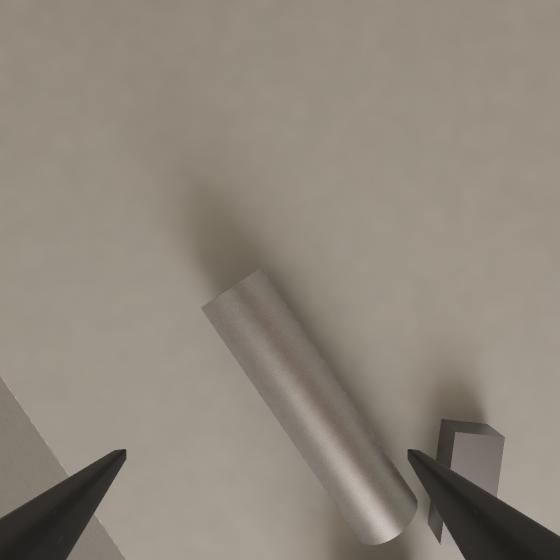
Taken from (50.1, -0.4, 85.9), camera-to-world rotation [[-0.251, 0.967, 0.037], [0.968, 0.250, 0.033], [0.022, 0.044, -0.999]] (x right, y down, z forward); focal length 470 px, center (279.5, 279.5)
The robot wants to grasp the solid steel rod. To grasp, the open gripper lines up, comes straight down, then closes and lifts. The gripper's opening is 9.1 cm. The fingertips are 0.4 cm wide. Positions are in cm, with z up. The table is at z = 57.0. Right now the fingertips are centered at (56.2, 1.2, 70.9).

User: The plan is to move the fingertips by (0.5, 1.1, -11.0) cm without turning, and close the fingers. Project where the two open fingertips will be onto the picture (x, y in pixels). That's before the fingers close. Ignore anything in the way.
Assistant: (204, 385) and (367, 386)

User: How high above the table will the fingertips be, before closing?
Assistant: 3.0 cm

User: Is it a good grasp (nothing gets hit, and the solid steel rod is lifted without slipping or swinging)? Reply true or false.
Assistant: false

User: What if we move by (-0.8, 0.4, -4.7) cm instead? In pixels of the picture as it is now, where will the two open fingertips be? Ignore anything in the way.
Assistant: (173, 392) and (388, 392)

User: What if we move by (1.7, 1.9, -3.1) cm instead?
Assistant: (186, 473) and (418, 473)

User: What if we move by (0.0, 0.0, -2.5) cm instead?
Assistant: (146, 426) and (388, 427)

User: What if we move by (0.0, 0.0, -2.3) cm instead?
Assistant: (145, 428) and (389, 428)

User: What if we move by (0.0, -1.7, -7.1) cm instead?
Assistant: (136, 383) and (328, 383)

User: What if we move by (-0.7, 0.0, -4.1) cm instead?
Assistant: (161, 395) and (382, 396)
